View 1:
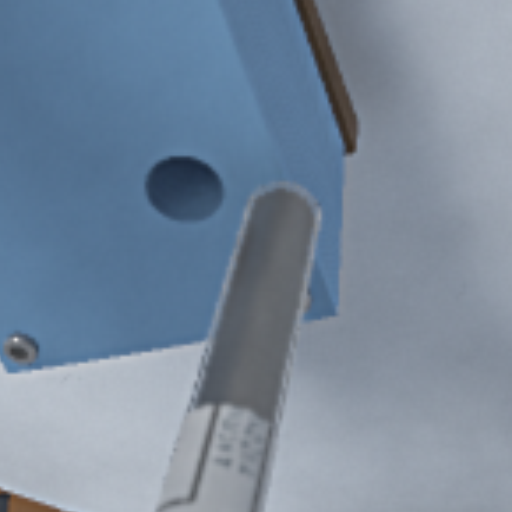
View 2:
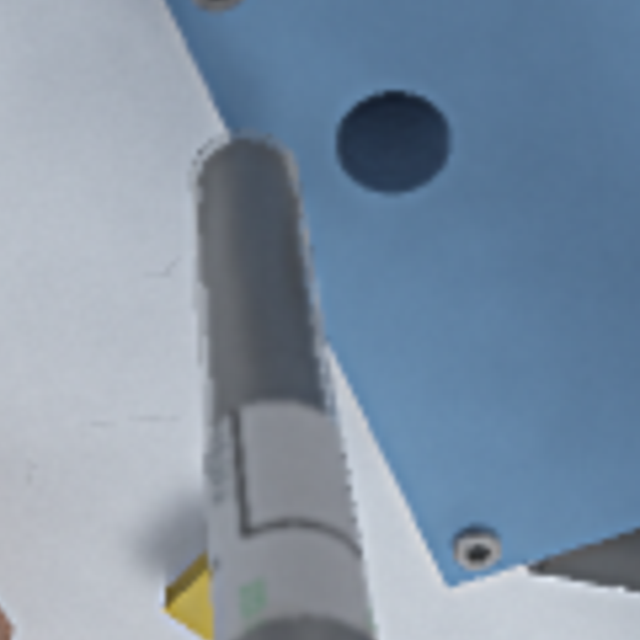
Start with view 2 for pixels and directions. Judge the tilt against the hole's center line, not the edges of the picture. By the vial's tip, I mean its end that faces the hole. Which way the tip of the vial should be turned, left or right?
It should be turned to the right.
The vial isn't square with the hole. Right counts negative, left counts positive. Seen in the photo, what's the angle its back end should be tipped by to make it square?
4°
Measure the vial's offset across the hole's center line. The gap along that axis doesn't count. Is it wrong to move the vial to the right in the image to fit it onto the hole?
No
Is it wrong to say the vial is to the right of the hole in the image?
Yes
